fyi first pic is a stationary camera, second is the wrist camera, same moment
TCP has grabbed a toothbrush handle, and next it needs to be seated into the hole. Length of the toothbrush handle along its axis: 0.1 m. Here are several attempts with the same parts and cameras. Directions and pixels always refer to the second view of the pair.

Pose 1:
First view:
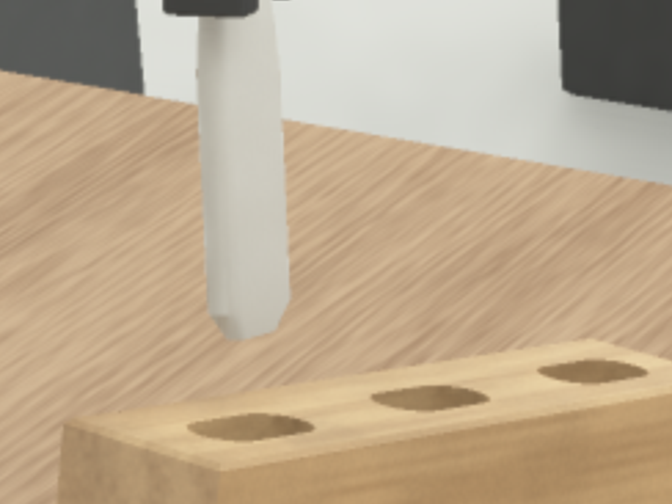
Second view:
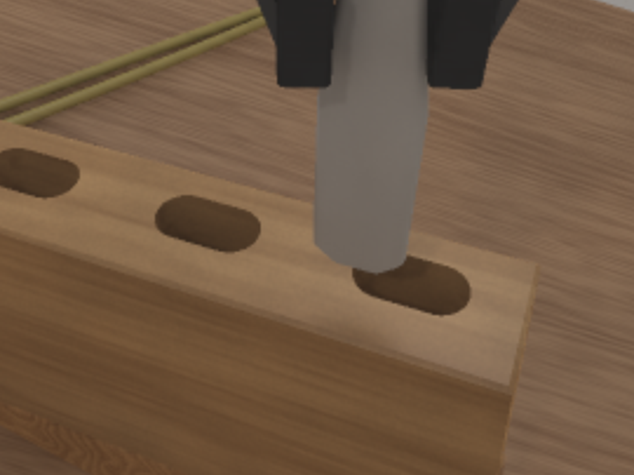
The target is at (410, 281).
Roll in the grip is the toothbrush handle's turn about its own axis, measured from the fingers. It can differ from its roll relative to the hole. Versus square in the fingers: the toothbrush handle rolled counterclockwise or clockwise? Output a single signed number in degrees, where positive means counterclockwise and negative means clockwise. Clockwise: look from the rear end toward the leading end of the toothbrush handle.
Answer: -18
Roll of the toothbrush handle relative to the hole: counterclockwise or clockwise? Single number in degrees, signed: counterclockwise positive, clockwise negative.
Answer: 4
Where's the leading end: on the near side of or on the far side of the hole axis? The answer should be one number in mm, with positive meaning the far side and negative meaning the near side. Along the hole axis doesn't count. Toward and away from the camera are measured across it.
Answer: -5.6
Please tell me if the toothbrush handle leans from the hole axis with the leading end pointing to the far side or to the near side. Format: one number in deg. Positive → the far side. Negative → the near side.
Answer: 8
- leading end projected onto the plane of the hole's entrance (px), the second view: (356, 303)
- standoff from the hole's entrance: 10.7 mm

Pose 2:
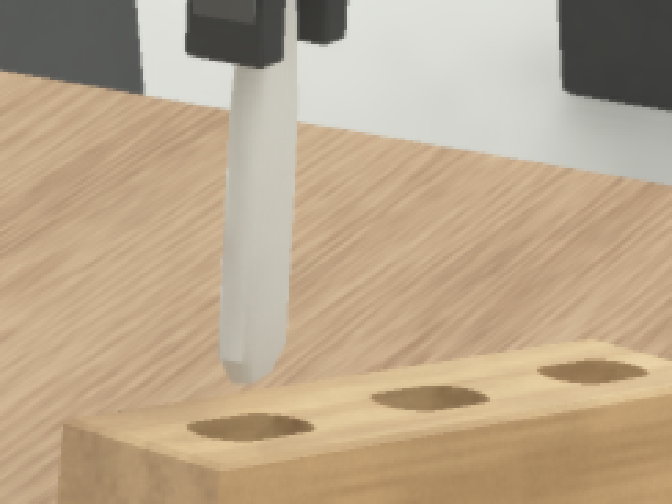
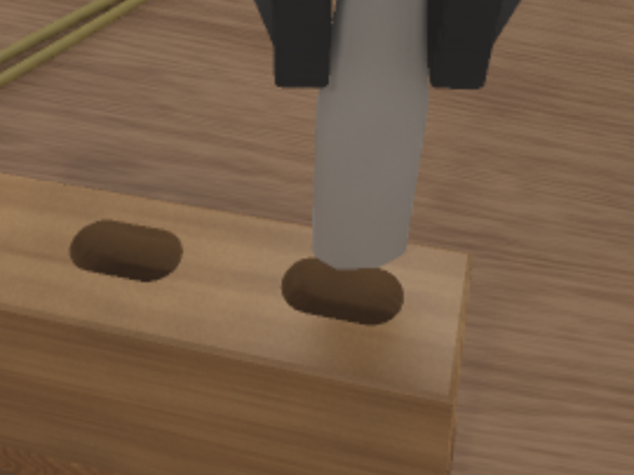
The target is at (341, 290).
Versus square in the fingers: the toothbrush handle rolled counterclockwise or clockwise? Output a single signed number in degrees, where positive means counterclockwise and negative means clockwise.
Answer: 3
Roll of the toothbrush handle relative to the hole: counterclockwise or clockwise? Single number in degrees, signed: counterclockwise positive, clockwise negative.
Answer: 18
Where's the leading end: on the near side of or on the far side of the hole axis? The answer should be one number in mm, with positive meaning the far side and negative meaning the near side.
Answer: 0.5
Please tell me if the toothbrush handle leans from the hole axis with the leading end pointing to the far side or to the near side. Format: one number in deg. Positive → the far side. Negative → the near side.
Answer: 1
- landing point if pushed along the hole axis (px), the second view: (358, 287)
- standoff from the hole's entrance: 7.8 mm

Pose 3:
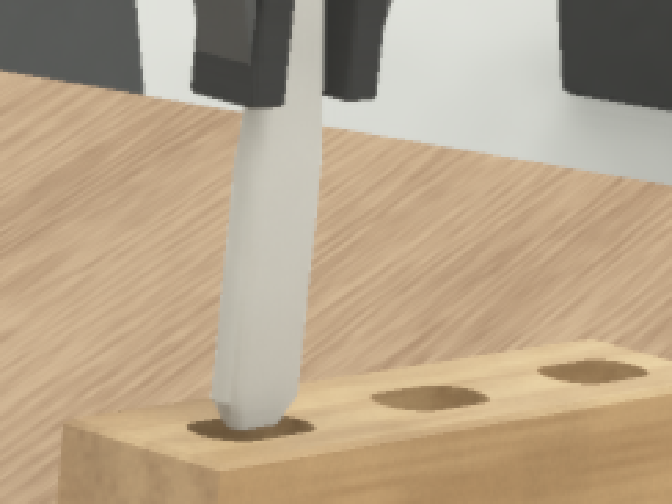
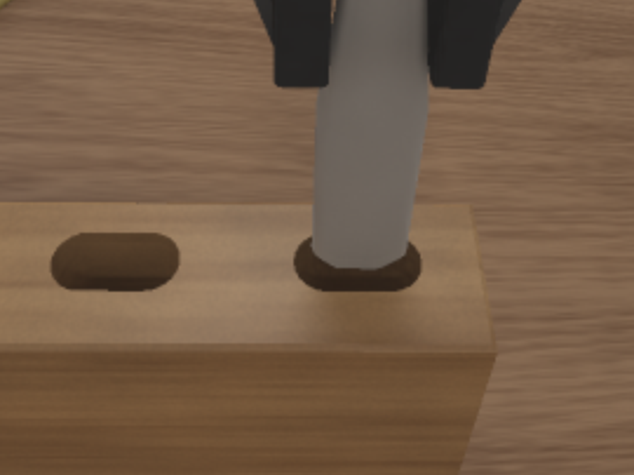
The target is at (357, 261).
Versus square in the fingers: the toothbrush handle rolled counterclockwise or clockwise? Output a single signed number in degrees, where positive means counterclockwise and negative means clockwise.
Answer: 0
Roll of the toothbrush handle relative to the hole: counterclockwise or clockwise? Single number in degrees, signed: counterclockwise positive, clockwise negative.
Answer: 0
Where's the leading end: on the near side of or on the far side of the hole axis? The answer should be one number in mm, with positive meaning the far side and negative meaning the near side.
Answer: 0.0
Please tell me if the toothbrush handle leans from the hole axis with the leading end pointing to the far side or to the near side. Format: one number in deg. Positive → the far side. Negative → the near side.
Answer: 0
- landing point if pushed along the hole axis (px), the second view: (357, 261)
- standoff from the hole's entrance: 0.5 mm

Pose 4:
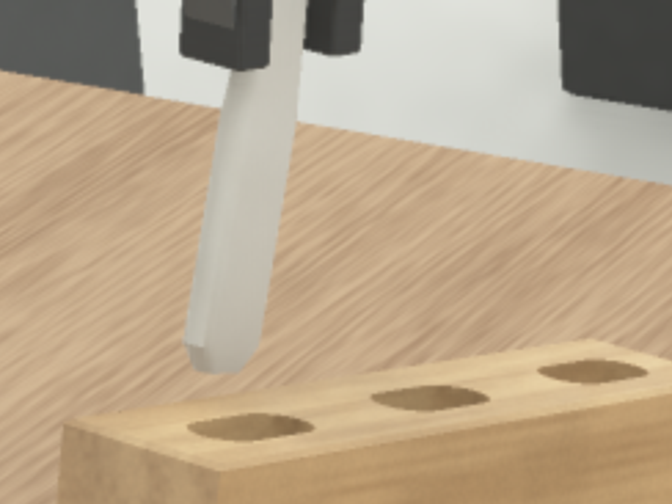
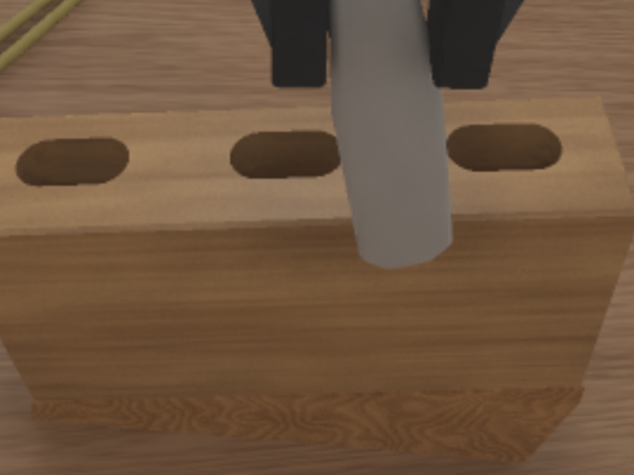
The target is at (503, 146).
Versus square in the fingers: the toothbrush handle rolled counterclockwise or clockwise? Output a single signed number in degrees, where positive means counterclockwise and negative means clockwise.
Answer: 7
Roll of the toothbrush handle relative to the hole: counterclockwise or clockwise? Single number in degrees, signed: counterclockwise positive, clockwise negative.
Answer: 7
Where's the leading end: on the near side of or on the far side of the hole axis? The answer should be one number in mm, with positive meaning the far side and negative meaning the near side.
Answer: -26.6
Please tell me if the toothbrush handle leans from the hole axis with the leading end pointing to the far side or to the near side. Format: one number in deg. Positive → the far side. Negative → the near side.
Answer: 1
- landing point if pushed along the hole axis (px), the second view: (407, 259)
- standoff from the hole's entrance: 0.6 mm

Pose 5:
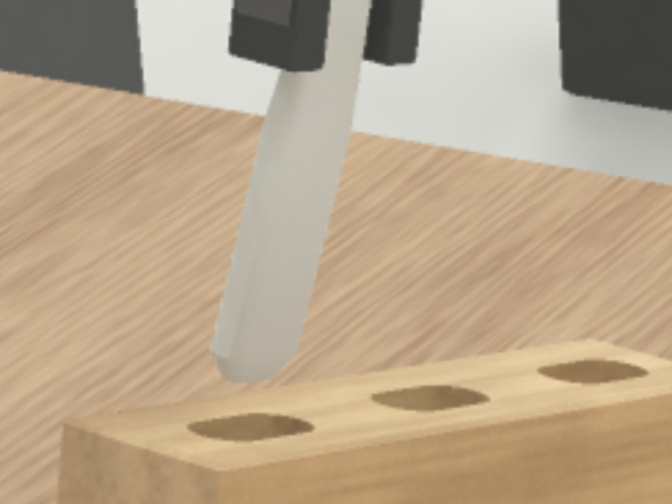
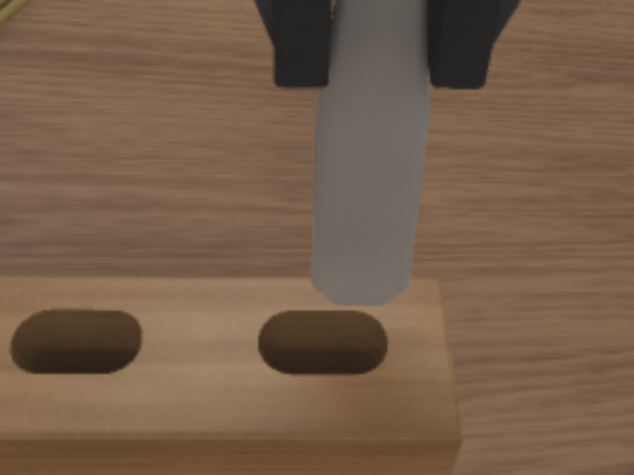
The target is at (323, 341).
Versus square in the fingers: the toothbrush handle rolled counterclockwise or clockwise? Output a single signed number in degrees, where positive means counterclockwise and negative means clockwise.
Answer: 0
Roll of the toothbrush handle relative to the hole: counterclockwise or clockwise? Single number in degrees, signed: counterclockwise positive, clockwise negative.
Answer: 0
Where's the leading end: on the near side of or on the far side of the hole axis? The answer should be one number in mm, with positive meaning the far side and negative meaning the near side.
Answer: 3.5
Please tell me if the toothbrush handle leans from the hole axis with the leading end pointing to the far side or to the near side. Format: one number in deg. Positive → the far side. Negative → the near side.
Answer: -9
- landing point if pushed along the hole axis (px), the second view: (356, 324)
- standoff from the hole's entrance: 8.5 mm

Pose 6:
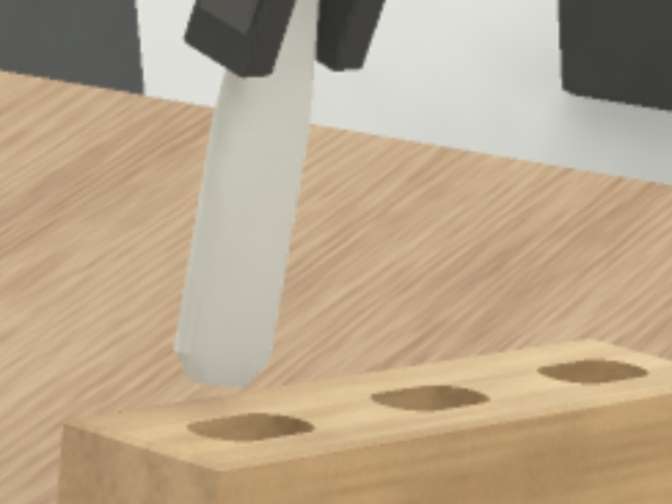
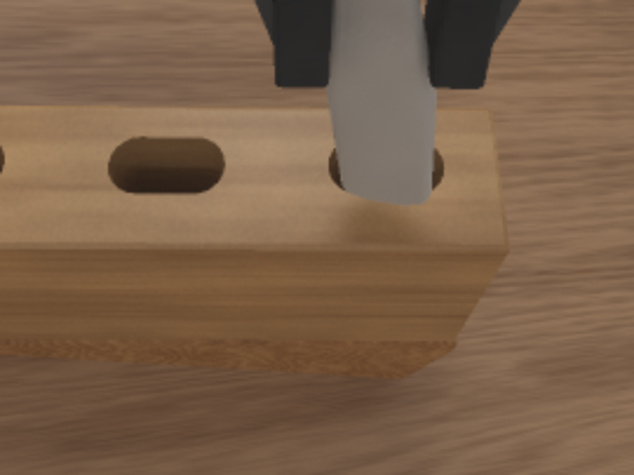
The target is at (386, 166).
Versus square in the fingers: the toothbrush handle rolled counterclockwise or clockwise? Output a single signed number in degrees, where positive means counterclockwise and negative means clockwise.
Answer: -12
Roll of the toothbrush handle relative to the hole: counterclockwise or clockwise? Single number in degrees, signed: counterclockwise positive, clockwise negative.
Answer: -12
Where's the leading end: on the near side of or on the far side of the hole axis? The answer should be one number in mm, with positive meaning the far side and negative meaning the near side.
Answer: -7.1
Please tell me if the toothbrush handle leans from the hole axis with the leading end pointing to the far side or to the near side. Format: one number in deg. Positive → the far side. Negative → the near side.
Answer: 2
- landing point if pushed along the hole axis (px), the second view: (384, 203)
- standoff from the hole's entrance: 4.5 mm
